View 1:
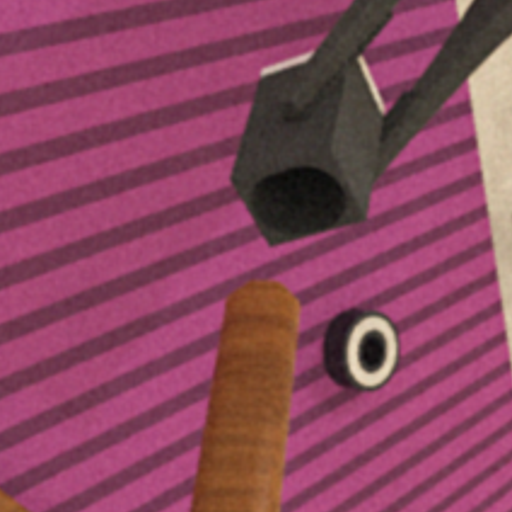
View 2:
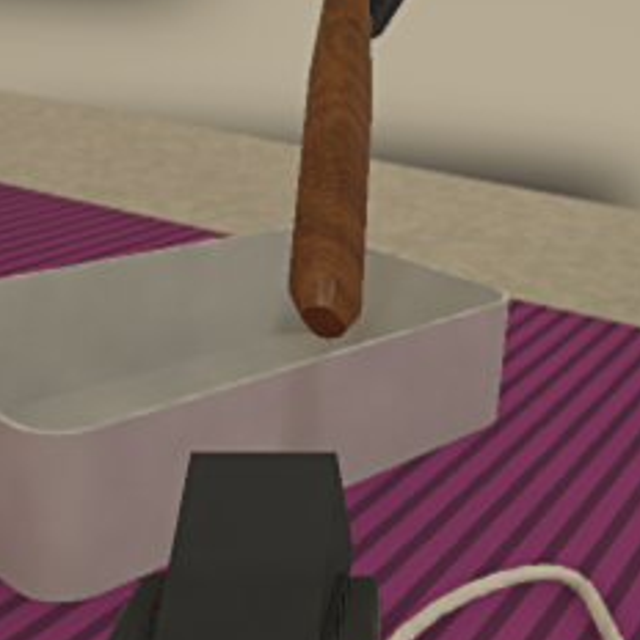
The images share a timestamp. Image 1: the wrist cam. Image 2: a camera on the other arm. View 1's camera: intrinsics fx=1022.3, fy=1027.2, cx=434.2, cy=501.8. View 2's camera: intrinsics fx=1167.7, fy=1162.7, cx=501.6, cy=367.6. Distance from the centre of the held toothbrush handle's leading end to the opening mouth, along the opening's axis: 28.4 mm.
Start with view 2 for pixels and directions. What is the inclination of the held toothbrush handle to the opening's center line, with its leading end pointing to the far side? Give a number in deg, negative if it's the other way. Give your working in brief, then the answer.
Leading end at (323, 322)
50 mm back along its center line: (342, 74)
If it were straight, that would be at (352, 90)
The difference has a component of 14.6 px to the near side
At about 5.0 px/mm, that's 14.6 / 5.0 = 2.9 mm
Its rear end leans asin(2.9 / 50) = 3° that way, so its leading end points to the far side
Answer: 3

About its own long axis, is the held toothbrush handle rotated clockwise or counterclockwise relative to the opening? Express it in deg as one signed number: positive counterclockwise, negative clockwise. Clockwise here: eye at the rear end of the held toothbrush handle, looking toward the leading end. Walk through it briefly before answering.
Across its leading end, its midline runs from (307, 326) to (339, 318)
Matched to the opening, that would run from (305, 323) to (341, 322)
So it's rolled about 21° clockwise
Answer: -21

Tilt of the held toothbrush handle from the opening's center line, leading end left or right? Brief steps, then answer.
Leading end at (323, 322)
50 mm back along its center line: (342, 74)
If it were straight, that would be at (352, 90)
The difference has a component of 11.7 px left
At about 6.31 px/mm, that's 11.7 / 6.31 = 1.9 mm
Its rear end leans asin(1.9 / 50) = 2° that way, so its leading end points right
Answer: right

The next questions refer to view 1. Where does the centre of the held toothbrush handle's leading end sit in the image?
(265, 291)

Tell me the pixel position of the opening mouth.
(298, 201)

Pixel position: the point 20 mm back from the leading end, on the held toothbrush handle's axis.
(253, 376)

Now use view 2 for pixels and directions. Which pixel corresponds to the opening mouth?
(277, 499)

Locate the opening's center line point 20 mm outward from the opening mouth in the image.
(295, 369)

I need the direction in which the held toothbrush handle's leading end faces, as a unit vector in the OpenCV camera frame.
[0.03, 0.82, -0.57]

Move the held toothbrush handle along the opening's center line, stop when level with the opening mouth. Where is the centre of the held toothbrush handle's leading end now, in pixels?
(301, 501)

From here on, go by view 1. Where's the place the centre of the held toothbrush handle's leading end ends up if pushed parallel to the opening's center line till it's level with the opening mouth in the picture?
(289, 189)
